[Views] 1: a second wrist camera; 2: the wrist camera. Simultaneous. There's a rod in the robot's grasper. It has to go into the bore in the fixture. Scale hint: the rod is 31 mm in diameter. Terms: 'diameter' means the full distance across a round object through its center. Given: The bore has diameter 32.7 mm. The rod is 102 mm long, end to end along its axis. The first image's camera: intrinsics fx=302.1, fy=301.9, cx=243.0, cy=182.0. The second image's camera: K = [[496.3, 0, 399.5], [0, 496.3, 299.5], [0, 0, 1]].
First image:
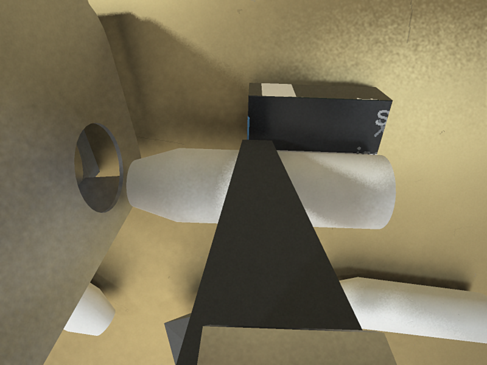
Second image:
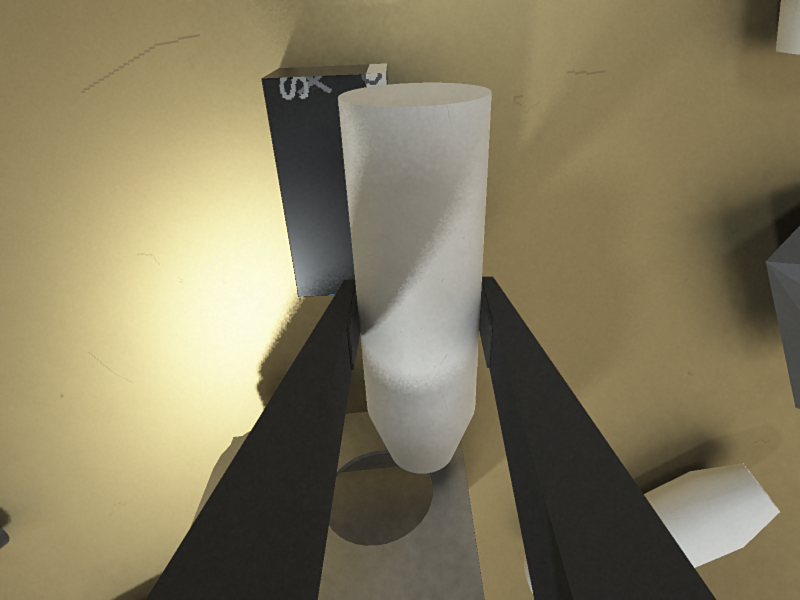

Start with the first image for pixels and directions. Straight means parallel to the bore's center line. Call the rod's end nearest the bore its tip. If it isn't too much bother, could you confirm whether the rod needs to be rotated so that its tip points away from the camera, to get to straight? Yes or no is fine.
Yes
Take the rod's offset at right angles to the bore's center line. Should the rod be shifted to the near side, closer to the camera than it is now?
Yes
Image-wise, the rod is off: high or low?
Low
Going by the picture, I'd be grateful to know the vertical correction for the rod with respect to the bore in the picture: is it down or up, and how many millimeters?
Up, 6.6 mm
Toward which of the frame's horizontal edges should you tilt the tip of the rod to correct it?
Toward the bottom edge
